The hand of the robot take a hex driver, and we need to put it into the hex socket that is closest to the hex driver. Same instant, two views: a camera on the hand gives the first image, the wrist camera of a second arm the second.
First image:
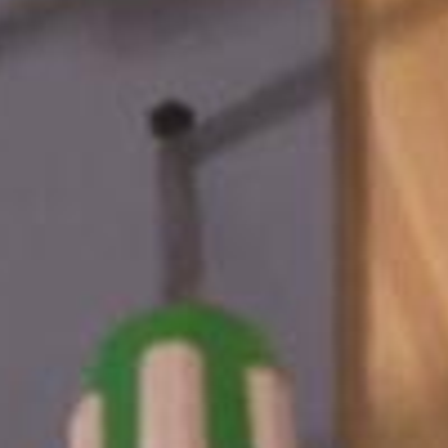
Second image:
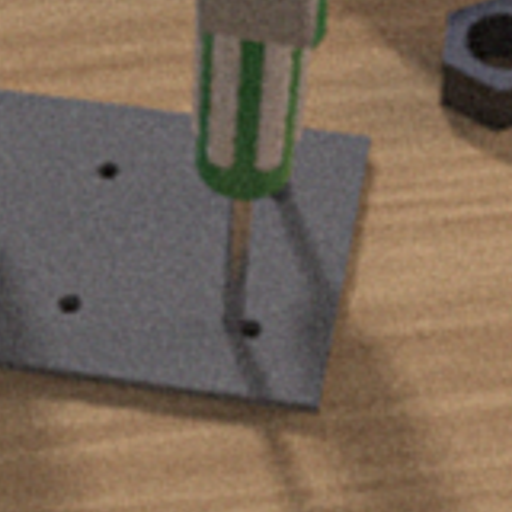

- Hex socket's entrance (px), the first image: [172, 123]
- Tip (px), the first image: [174, 158]
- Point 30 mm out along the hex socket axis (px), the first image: [153, 318]
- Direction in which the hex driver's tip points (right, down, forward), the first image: [-0.03, -0.52, 0.85]
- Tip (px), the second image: [232, 325]
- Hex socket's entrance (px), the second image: [250, 328]
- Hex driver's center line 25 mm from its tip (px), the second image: [239, 227]
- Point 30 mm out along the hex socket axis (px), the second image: [248, 196]
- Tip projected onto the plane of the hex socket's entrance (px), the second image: [232, 326]
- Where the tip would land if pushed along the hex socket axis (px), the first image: [175, 156]
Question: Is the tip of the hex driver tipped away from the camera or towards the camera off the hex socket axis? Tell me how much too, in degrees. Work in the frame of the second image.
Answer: 4° away
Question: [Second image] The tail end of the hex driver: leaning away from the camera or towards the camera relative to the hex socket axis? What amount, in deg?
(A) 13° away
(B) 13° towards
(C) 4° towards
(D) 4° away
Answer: C
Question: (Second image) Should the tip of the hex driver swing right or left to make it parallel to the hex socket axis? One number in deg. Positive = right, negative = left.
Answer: 3
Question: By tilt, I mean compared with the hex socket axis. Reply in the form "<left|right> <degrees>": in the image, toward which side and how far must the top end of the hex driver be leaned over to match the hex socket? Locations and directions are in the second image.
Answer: left 3
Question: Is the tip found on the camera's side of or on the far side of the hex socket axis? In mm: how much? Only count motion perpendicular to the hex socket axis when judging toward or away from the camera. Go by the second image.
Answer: 0.5 mm to the far side
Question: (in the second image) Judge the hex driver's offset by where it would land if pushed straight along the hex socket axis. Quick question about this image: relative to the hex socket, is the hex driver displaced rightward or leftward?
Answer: It's displaced leftward.
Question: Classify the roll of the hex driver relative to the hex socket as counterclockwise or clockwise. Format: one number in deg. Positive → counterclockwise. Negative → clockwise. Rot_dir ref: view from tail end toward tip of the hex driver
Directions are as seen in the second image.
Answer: 0
